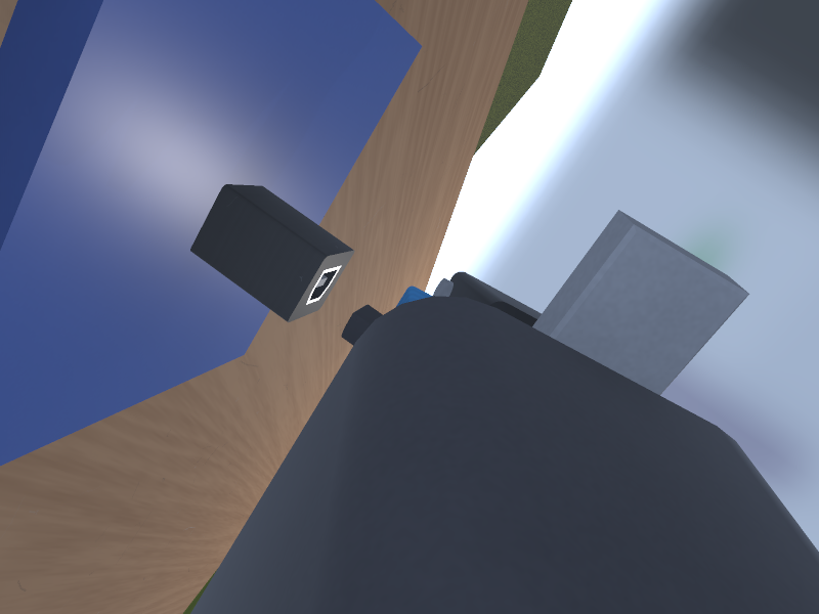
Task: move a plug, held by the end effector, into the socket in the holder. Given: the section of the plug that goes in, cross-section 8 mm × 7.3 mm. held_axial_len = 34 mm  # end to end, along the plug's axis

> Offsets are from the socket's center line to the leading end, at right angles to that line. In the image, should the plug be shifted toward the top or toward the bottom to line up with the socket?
Toward the top
